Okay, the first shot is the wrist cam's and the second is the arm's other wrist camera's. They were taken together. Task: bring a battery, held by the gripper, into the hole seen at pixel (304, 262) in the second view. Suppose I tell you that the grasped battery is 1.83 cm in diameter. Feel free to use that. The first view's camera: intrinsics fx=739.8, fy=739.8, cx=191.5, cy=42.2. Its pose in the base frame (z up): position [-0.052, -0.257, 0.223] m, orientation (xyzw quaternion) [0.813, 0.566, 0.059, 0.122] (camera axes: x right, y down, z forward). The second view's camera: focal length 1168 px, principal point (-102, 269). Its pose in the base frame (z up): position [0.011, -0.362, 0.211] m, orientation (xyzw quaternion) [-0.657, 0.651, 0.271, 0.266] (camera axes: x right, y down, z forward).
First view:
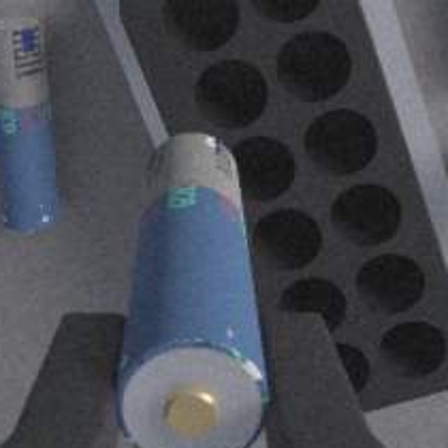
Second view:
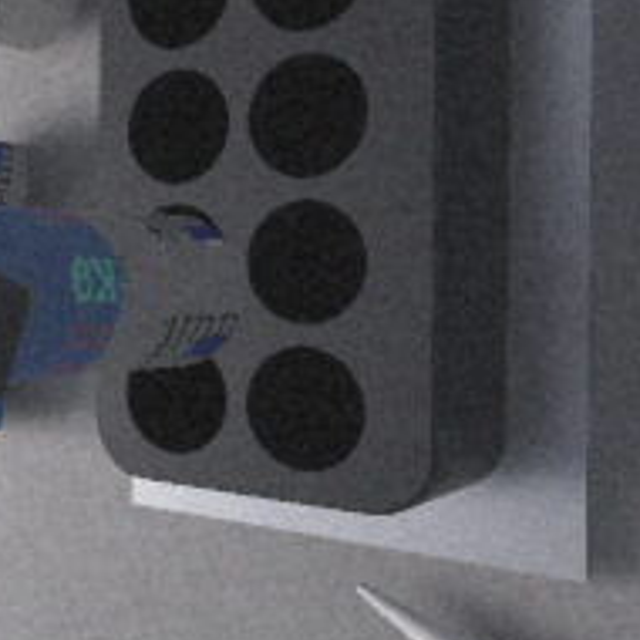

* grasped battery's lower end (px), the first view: (192, 174)
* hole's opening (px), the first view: (231, 94)
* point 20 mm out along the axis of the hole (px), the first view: (232, 122)
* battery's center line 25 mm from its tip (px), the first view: (192, 236)
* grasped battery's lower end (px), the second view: (177, 290)
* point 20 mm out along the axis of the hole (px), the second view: (242, 262)
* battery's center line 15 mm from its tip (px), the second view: (102, 291)
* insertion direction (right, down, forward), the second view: [0.70, 0.00, 0.71]
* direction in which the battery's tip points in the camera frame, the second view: [0.73, 0.00, 0.68]
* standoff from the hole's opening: 5.02 cm
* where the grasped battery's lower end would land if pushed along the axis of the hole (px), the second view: (352, 285)
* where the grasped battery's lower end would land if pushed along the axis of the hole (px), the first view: (199, 92)
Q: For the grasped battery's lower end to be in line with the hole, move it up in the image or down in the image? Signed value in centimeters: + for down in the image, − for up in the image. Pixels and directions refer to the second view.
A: -0.37
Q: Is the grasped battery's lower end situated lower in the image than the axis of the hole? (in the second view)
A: yes
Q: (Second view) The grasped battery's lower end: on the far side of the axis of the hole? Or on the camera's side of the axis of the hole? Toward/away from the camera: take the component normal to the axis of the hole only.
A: camera's side
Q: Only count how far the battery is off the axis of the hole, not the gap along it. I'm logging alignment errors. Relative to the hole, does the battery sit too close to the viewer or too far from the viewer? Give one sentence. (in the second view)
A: It sits too close to the viewer.
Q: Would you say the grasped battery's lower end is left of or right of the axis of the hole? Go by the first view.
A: left
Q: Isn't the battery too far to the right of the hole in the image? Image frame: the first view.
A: No
